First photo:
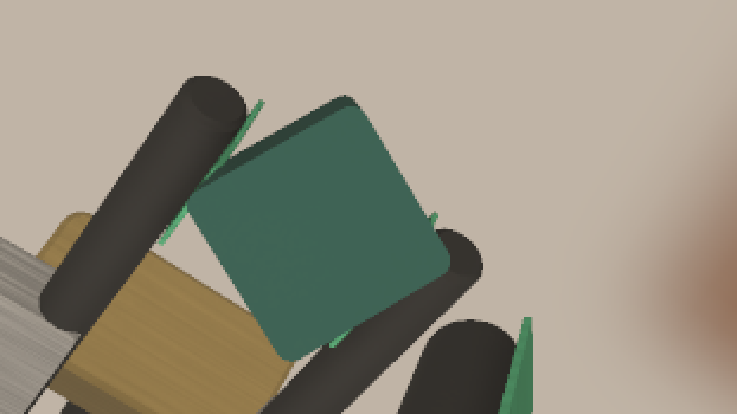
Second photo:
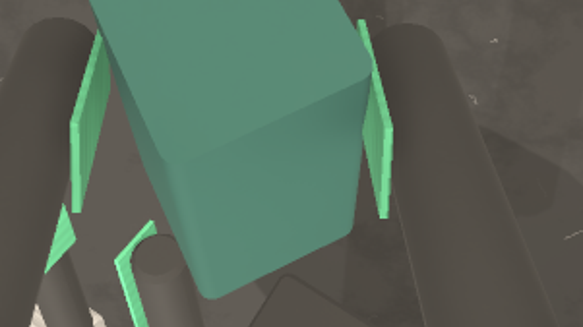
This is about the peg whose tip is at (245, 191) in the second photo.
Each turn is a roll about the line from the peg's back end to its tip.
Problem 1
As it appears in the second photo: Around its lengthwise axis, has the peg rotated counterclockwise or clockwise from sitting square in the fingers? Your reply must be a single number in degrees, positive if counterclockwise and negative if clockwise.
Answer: 26
